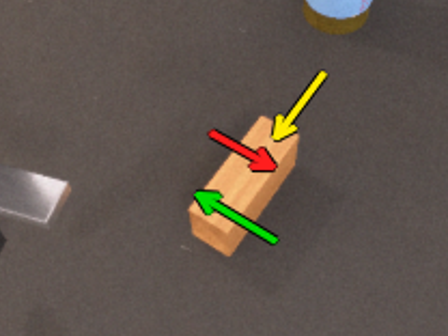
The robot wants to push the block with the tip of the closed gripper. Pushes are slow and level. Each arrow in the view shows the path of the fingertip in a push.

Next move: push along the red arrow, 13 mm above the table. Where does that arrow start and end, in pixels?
From (212, 133) to (272, 166)

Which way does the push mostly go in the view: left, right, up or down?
right

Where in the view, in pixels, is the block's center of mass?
(245, 185)

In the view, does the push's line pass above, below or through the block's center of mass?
Above it

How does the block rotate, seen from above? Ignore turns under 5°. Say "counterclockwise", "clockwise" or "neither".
clockwise
